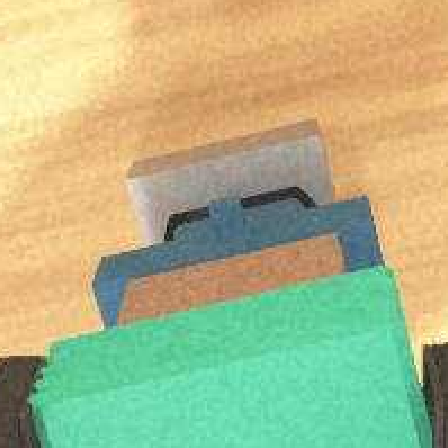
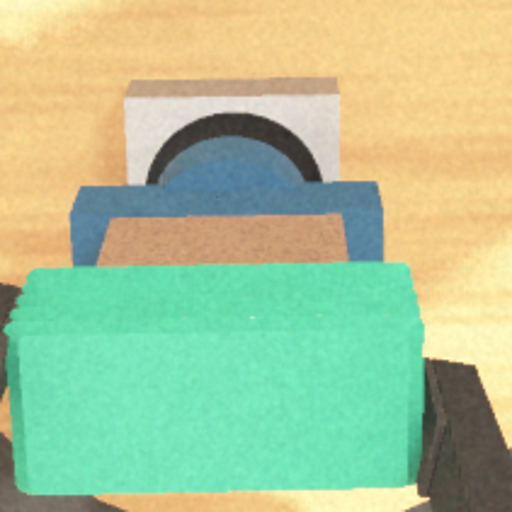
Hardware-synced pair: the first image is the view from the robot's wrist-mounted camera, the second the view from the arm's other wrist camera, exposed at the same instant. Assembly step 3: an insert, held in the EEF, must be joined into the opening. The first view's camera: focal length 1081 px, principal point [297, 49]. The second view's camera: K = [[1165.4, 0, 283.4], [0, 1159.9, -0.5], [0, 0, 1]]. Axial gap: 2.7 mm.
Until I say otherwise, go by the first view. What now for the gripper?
It's lined up and straight, so push it straight in.
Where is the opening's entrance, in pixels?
[246, 247]
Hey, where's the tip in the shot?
[247, 247]
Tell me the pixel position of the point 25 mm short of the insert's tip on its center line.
[243, 307]
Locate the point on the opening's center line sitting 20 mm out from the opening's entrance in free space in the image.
[243, 293]
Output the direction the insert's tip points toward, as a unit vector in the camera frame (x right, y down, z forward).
[-0.02, -0.24, 0.97]
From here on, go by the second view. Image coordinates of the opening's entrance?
[234, 196]
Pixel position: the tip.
[231, 207]
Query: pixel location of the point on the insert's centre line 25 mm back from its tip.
[226, 271]
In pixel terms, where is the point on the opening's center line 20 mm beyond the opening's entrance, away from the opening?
[231, 244]
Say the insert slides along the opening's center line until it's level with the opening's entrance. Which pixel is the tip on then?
[232, 201]
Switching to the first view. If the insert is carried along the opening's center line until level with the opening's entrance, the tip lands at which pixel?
[247, 241]
